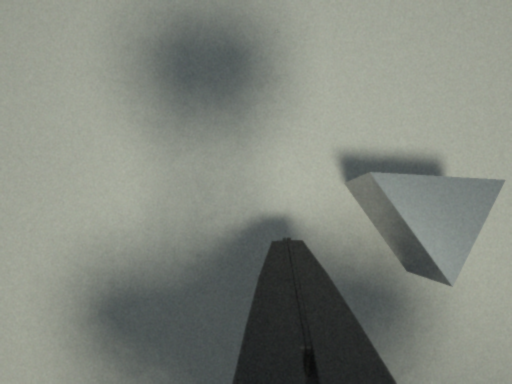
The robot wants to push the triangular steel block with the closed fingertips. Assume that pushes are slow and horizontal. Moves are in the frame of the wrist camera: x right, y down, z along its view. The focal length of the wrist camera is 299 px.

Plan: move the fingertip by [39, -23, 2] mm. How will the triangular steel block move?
It slides, and turns clockwise by about 25° (seen from above).

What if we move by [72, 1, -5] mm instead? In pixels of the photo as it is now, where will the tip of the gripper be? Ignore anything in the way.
[498, 261]
